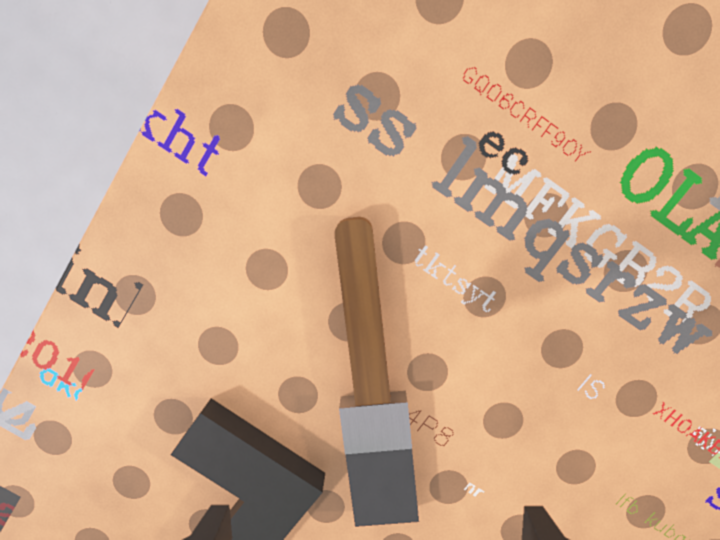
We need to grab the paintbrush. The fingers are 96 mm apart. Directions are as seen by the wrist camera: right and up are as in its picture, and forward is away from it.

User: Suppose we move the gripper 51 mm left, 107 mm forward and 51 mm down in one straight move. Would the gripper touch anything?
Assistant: Yes.

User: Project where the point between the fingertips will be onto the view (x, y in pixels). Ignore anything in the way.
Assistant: [276, 511]

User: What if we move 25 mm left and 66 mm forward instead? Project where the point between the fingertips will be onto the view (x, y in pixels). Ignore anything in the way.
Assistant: [318, 447]

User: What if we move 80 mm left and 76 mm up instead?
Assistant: [132, 290]

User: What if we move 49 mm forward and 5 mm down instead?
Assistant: [371, 473]

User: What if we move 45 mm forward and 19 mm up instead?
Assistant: [372, 421]
